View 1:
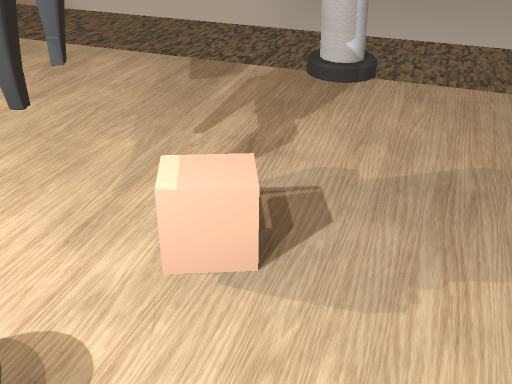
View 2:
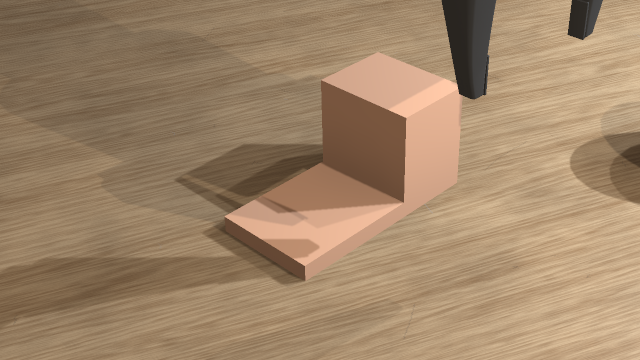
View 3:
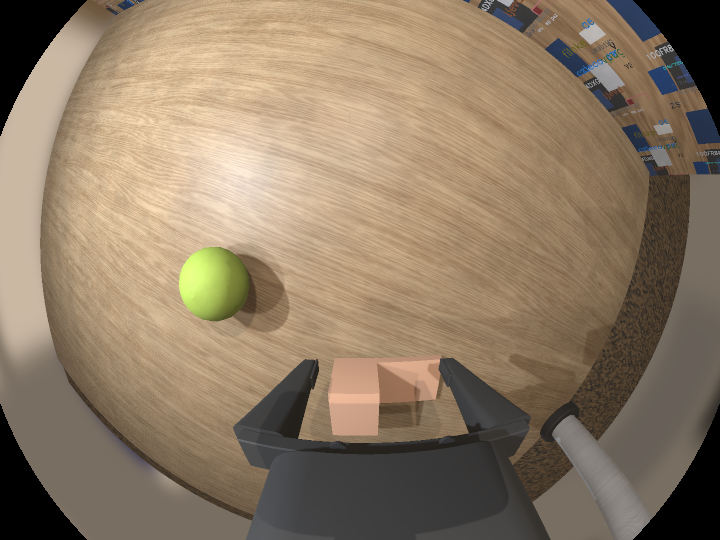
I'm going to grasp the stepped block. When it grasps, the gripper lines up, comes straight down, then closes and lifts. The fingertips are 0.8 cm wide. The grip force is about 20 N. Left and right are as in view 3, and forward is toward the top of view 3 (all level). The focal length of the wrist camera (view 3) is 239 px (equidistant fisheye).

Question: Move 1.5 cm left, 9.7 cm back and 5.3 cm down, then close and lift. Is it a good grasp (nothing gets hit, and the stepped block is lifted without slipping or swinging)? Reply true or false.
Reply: true

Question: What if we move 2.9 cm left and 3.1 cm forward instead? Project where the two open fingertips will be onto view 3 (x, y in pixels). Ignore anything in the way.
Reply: (262, 312) and (391, 315)

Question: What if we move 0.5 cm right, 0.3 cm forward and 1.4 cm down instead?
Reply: (330, 349) and (442, 348)

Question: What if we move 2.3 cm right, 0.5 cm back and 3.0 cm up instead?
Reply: (358, 410) and (494, 397)

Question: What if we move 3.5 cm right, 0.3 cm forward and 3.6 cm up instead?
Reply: (386, 406) and (522, 387)
